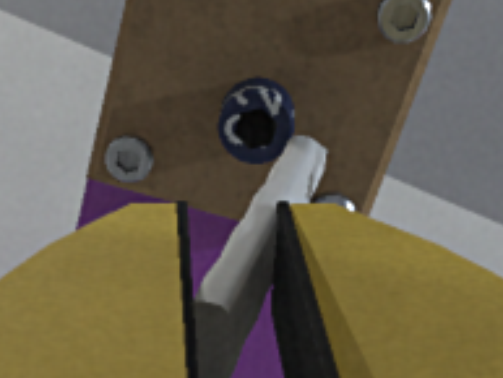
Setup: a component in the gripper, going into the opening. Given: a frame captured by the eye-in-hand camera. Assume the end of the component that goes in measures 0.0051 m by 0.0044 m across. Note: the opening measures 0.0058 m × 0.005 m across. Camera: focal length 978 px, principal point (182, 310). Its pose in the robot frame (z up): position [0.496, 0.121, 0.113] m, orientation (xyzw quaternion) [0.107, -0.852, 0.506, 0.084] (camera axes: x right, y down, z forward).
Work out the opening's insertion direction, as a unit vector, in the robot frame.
[0.00, -1.00, 0.00]
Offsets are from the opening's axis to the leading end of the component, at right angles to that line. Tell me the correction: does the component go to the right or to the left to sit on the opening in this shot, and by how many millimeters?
To the left, 6.9 millimeters
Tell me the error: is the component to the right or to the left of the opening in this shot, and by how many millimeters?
To the right, 6.9 millimeters
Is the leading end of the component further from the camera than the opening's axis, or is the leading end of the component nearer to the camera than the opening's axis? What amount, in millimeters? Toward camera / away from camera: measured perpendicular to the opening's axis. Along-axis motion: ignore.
2.6 mm further
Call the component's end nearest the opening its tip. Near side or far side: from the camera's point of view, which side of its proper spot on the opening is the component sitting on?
Far side
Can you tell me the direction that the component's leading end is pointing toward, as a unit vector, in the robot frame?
[-0.17, -0.99, 0.01]
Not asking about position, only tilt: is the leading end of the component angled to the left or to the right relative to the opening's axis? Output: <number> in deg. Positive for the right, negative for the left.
10
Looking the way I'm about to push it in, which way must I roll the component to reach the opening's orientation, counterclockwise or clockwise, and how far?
Clockwise, 10°.
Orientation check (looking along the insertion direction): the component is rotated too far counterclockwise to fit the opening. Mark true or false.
True
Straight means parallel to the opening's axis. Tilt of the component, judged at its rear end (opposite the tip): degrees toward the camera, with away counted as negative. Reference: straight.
2°
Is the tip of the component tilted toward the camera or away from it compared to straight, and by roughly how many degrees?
Away from the camera, 2°
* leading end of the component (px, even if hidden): (309, 153)
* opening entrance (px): (255, 128)
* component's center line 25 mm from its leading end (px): (274, 221)
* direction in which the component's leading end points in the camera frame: [0.26, -0.42, 0.87]
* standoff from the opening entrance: 1.9 mm
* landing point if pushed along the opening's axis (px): (309, 149)
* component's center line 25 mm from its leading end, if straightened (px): (313, 232)
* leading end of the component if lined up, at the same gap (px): (255, 133)
